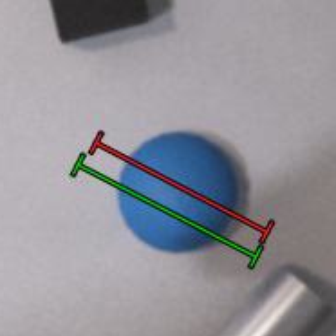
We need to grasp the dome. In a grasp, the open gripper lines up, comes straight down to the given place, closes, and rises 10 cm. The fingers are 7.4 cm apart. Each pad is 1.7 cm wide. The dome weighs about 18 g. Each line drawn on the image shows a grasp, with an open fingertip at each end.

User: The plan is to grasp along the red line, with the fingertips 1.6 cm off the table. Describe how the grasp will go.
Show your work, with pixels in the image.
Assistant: Open fingertips: (96, 143) and (266, 232)
Way in: clear.
The fingers overlap it by 0.8 cm from their tips.
They meet a corner or a slope.
That's too steep for friction to hold.
Answer: It slips out of the fingers as they lift.
